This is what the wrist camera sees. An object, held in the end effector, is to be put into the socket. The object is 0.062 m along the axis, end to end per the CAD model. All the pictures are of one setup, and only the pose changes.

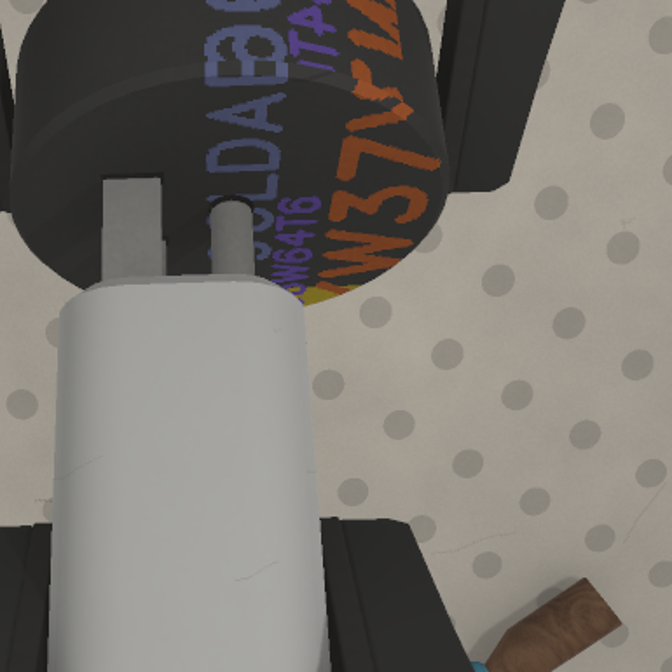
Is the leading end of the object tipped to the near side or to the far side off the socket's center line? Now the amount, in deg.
0°
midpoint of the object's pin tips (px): (180, 211)

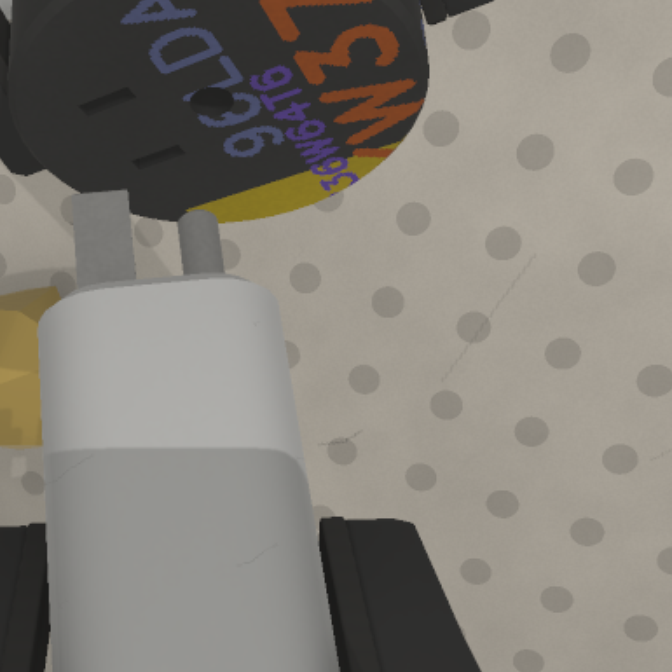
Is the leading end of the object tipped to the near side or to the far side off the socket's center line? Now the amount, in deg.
far side, 4°
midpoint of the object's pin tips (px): (147, 223)

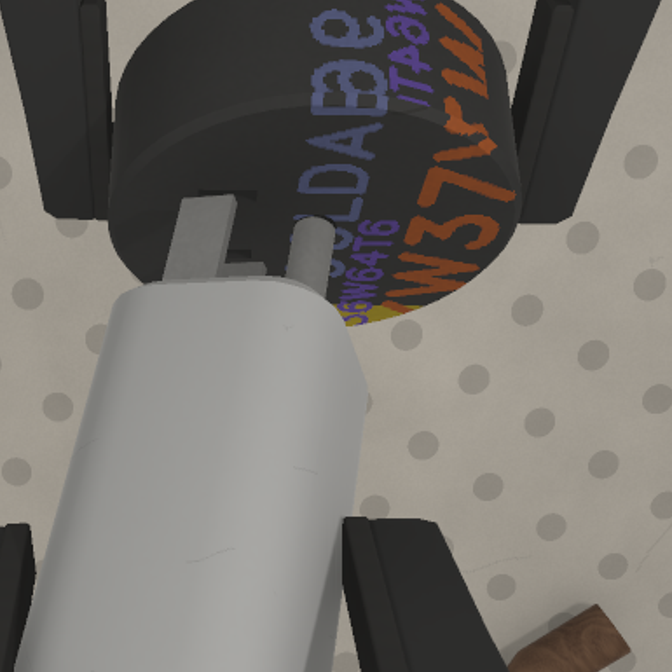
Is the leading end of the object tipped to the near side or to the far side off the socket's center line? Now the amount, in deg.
far side, 4°
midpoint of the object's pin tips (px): (267, 230)

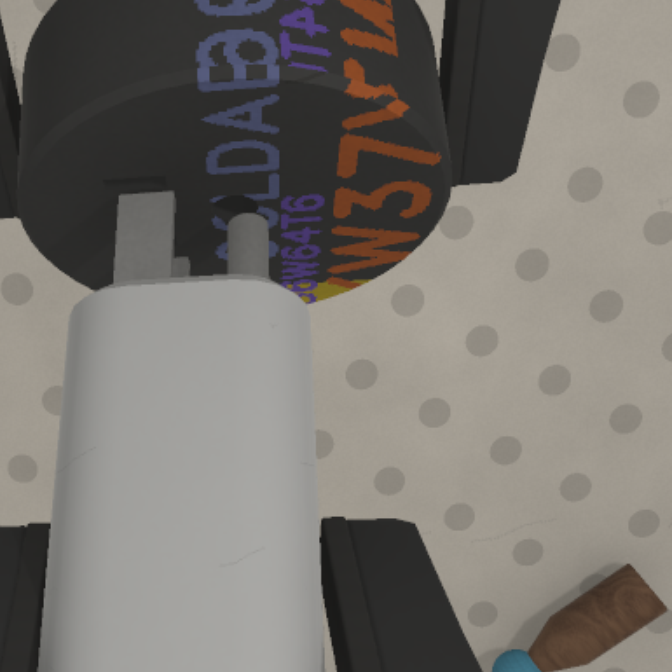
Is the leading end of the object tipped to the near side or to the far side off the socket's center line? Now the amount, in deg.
far side, 5°
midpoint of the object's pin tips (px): (198, 225)

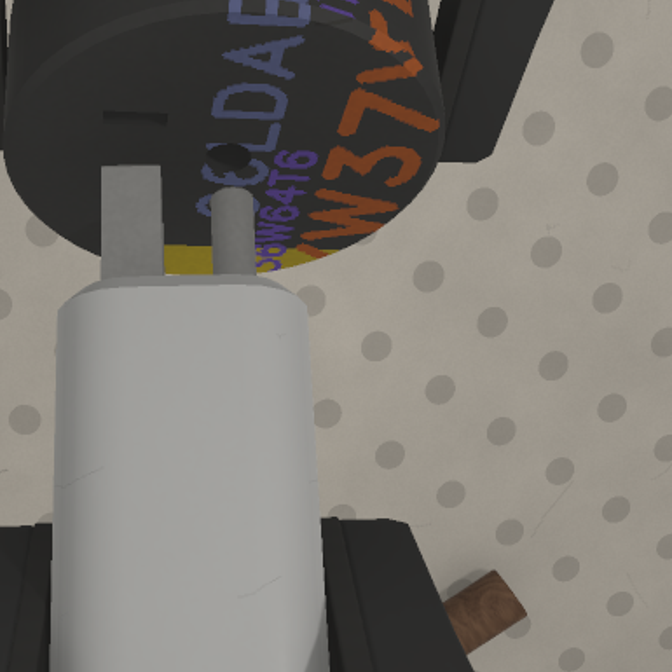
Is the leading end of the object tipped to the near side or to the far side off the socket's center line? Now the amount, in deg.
near side, 5°
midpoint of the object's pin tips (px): (179, 196)

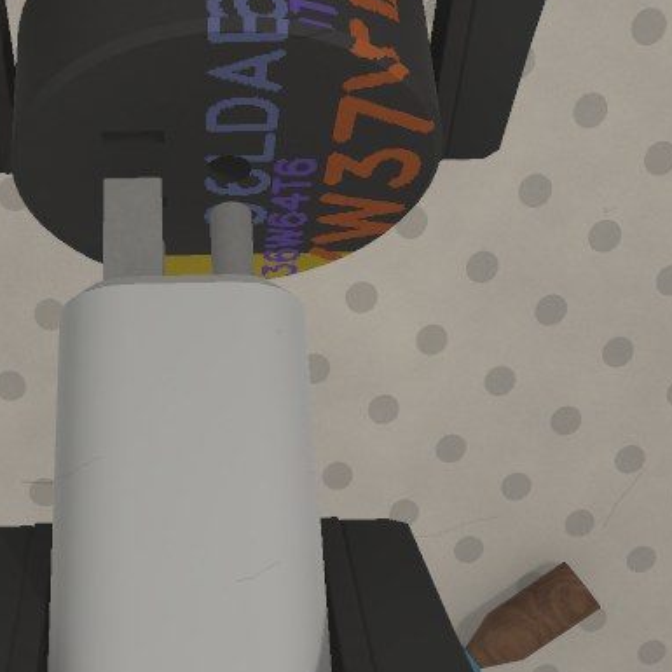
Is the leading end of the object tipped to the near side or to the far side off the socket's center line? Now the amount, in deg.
0°
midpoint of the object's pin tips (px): (180, 211)

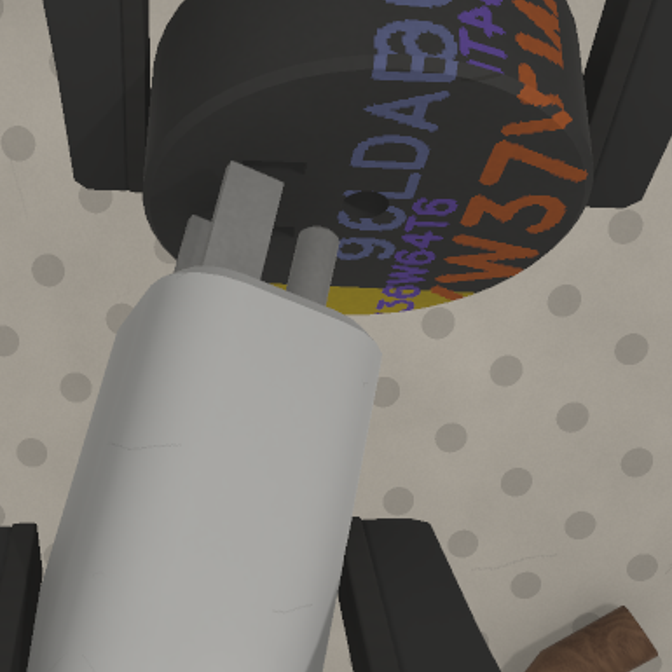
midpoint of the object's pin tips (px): (274, 216)
